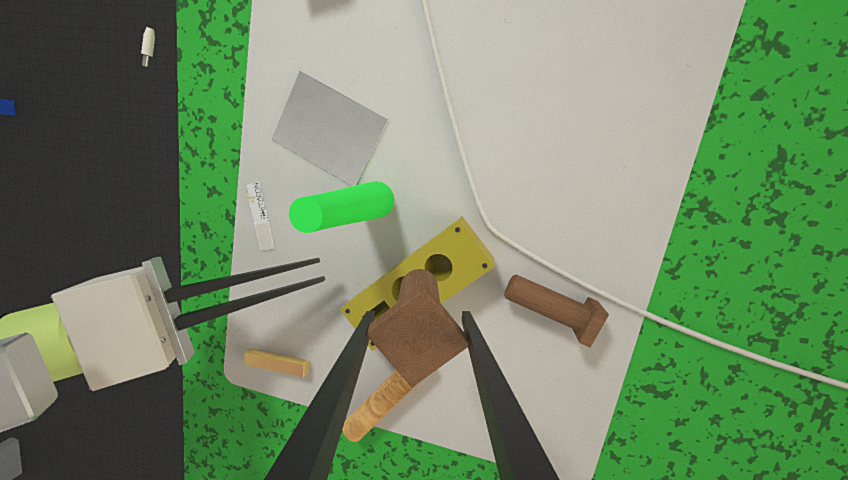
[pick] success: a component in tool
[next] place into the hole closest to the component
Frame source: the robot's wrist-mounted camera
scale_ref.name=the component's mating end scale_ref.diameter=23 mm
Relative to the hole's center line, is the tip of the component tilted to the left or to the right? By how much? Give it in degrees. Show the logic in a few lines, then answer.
Tip at (419, 285)
50 mm back along its center line: (418, 315)
If it were straight, that would be at (399, 315)
The difference has a component of 18.2 px to the right
At about 1.98 px/mm, that's 18.2 / 1.98 = 9.2 mm
Its rear end leans asin(9.2 / 50) = 11° that way, so its tip points to the left
=> 11° left
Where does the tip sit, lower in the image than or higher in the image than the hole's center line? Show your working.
Tip at (419, 285), hole at (438, 267)
Gap along the axis ≈ 78.3 mm
Pushed straight in, it lands at (437, 258)
Its miss has a component of 9.2 px toward the top of the picture
Scale that way ≈ 1.17 px/mm
Offset = 9.2 / 1.17 = 7.9 mm
=> higher
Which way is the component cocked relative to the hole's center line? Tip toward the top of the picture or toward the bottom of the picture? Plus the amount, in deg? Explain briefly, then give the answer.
Tip at (419, 285)
50 mm back along its center line: (418, 315)
If it were straight, that would be at (399, 315)
The difference has a component of 0.1 px toward the top of the picture
At about 1.92 px/mm, that's 0.1 / 1.92 = 0.1 mm
Its rear end leans asin(0.1 / 50) = 0° that way
=> 0°
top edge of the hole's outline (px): (438, 253)
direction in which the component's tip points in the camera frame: [0.00, -0.17, 0.99]
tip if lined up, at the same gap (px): (420, 298)
